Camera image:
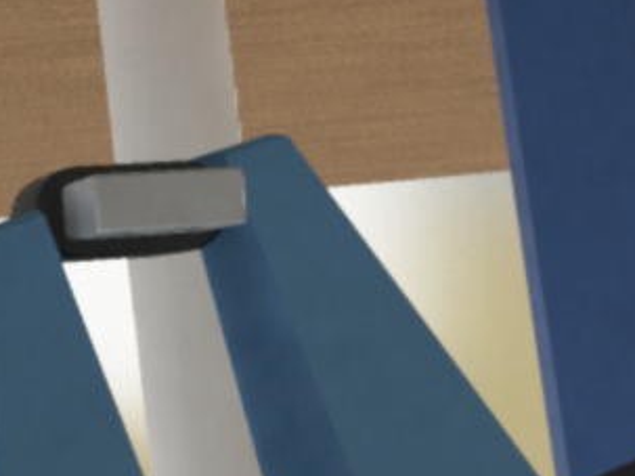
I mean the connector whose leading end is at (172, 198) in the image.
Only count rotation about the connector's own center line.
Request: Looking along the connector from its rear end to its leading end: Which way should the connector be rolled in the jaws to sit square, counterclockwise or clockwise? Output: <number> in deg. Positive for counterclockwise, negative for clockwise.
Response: -15
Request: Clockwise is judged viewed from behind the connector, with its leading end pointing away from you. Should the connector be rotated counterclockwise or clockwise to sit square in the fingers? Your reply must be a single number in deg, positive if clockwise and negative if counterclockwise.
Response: 15
